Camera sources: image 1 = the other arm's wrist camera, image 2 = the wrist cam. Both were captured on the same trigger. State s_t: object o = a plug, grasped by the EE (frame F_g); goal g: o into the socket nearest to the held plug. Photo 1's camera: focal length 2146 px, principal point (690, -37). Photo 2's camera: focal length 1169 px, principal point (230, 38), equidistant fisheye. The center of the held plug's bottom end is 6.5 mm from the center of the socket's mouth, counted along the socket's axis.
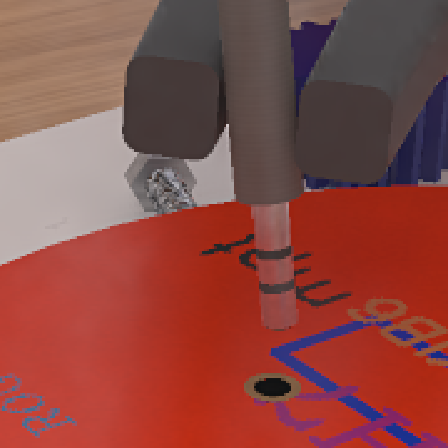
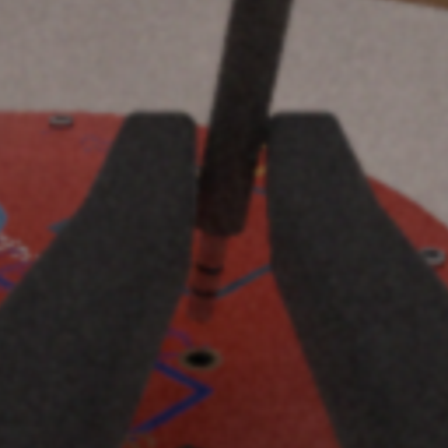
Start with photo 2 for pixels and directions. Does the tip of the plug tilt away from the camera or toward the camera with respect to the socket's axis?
Away
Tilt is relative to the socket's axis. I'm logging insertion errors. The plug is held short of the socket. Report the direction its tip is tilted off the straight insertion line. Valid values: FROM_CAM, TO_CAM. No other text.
FROM_CAM
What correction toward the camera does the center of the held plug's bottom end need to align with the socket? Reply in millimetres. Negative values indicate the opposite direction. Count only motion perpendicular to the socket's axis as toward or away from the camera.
-0.7
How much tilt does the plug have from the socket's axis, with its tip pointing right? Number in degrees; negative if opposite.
-9
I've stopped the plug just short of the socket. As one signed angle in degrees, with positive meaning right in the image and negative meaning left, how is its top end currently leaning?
9°
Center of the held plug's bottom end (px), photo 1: (280, 326)
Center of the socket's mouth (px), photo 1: (272, 387)
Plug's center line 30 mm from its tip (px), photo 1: (255, 37)
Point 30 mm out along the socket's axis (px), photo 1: (294, 112)
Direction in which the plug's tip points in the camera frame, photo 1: [0.04, 0.97, 0.23]
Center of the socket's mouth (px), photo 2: (200, 359)
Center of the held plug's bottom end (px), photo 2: (198, 317)
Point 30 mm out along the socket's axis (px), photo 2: (200, 141)
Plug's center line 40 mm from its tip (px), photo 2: (258, 19)
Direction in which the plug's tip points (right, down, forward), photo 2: [-0.18, 0.92, 0.36]
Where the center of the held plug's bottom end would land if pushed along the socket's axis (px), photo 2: (198, 362)
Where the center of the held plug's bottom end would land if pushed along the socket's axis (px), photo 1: (275, 384)
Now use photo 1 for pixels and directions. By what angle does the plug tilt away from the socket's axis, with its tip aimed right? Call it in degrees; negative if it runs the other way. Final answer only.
9
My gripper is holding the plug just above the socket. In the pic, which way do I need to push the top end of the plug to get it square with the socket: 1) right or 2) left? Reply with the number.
1
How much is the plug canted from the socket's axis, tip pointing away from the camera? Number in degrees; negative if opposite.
-6
